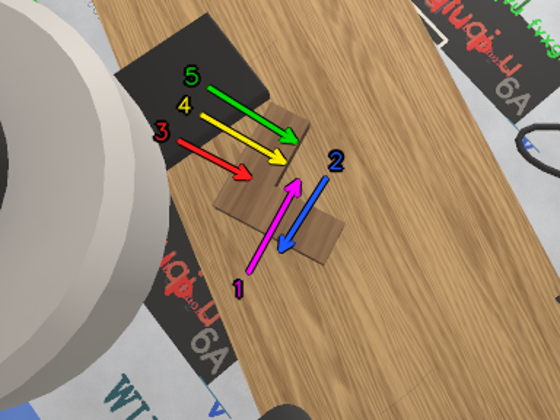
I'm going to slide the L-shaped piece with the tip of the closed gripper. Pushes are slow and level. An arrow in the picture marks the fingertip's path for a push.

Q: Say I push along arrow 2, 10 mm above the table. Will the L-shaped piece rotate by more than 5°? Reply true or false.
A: true
